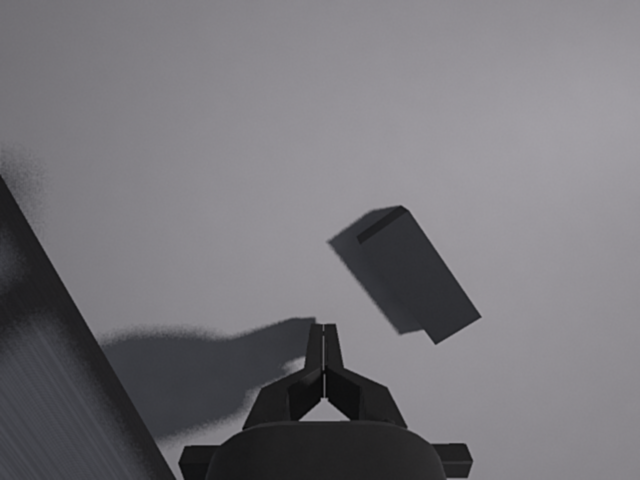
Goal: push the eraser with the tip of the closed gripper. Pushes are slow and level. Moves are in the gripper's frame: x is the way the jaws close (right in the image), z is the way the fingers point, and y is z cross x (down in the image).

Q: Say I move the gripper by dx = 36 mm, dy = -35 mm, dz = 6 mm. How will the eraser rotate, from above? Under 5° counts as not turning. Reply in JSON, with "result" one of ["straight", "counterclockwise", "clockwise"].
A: {"result": "clockwise"}

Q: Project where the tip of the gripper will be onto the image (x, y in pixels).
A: (406, 266)
